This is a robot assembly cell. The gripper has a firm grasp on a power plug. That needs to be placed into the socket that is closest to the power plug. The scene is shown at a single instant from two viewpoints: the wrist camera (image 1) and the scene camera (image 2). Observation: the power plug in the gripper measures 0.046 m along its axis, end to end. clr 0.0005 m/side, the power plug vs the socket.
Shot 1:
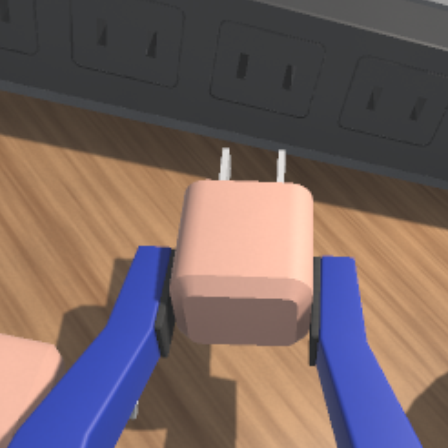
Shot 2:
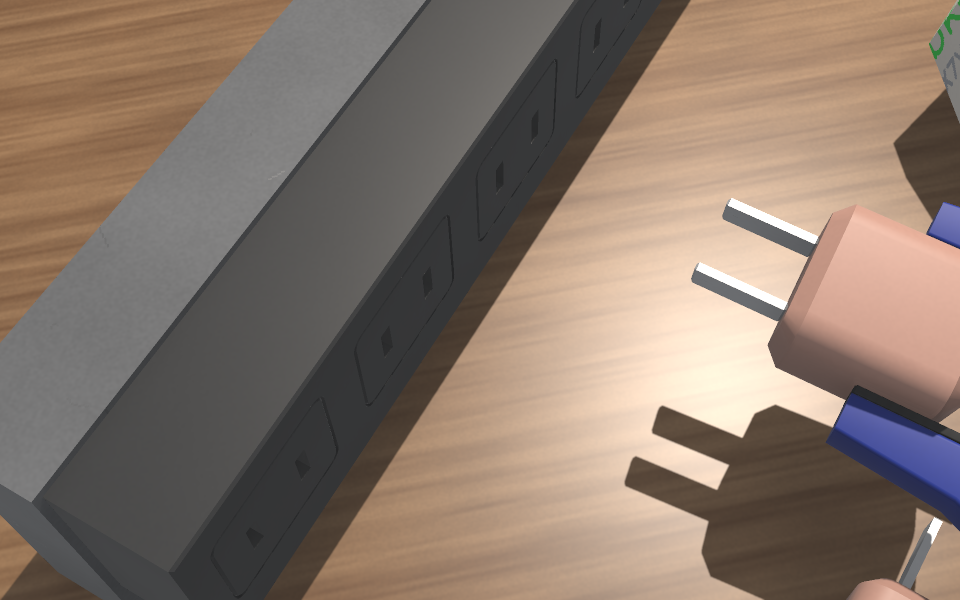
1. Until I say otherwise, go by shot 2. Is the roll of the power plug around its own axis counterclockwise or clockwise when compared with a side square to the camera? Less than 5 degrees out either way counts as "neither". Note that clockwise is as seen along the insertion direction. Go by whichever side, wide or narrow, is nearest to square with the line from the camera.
clockwise
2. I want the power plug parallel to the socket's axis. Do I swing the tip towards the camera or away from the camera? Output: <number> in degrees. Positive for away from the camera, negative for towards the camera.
4.7
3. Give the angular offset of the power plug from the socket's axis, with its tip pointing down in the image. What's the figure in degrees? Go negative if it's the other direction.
-0.3
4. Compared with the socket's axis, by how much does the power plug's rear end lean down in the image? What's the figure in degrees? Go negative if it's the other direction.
0.3
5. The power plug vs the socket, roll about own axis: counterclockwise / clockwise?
counterclockwise
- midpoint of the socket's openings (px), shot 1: [266, 72]
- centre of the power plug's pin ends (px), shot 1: [254, 158]
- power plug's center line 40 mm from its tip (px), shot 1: [243, 297]
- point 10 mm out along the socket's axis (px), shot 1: [263, 92]
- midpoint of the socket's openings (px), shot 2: [517, 151]
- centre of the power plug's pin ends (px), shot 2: [709, 239]
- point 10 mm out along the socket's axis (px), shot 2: [568, 174]
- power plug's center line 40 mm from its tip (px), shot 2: [936, 342]
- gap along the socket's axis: 37 mm
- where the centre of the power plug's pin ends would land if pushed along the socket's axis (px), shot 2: [517, 153]
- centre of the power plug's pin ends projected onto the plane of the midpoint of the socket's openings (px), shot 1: [265, 73]
